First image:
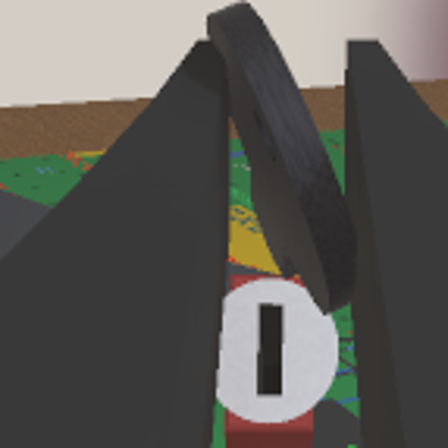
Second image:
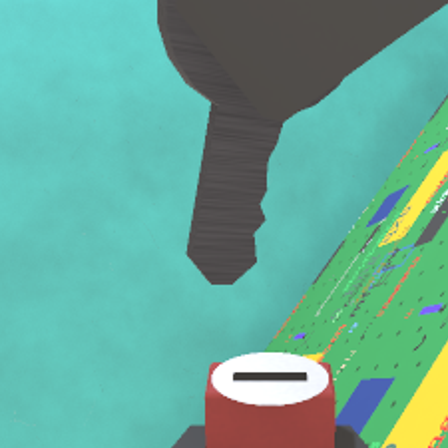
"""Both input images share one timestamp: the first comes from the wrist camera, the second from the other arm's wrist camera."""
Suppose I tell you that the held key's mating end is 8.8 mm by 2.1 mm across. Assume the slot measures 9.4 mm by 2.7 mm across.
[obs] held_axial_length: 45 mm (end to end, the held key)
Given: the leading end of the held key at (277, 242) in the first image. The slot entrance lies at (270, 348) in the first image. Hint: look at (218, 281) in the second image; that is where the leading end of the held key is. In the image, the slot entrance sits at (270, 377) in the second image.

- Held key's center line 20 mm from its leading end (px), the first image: (279, 194)
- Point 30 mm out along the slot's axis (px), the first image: (266, 233)
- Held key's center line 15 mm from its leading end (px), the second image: (240, 162)
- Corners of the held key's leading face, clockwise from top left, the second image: (205, 278), (225, 279), (231, 285), (211, 284)
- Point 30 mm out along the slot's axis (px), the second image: (270, 140)
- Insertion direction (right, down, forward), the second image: [0.00, 0.95, 0.30]
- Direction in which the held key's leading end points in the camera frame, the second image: [-0.19, 0.94, 0.28]
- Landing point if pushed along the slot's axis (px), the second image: (220, 374)
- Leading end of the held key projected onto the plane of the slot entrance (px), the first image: (277, 288)

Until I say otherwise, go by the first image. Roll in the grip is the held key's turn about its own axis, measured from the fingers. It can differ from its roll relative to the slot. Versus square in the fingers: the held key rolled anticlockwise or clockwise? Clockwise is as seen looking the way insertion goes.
Anticlockwise

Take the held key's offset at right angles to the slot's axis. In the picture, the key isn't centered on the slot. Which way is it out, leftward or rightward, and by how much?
Rightward, 0.9 mm

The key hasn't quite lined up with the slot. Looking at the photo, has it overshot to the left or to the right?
It has overshot to the right.

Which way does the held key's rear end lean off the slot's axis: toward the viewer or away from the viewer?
Toward

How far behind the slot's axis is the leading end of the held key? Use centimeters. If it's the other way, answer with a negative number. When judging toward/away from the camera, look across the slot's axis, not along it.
0.63

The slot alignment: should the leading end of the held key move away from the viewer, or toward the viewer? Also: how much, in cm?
Toward, 0.63 cm

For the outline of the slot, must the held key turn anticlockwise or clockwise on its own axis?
Clockwise

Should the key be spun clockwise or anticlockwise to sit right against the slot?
clockwise
